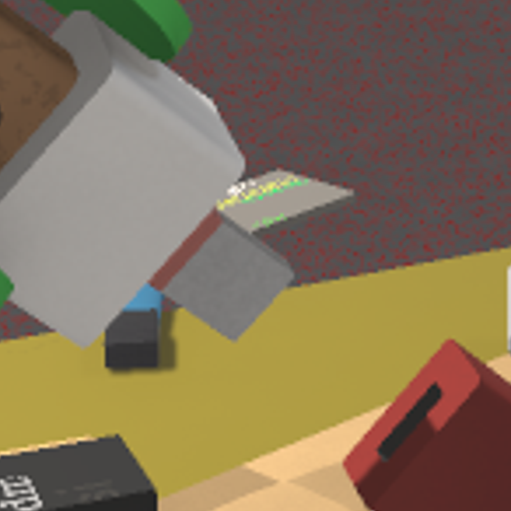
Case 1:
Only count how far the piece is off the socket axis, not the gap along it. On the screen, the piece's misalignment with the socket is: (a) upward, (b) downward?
(a) upward

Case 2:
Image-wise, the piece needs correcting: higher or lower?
Lower

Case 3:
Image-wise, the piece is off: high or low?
High

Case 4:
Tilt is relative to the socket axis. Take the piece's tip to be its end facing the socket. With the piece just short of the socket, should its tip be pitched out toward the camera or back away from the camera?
Out toward the camera

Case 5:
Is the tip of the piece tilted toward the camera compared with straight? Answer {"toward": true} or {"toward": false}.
{"toward": false}

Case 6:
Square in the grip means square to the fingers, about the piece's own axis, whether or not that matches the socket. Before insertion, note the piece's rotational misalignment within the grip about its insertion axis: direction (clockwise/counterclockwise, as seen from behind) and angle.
Clockwise, 24.0°

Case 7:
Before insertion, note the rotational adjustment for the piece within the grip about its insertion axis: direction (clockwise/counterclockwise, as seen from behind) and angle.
Counterclockwise, 24.0°

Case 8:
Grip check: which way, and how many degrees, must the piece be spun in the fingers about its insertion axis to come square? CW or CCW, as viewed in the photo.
CCW 24.0°
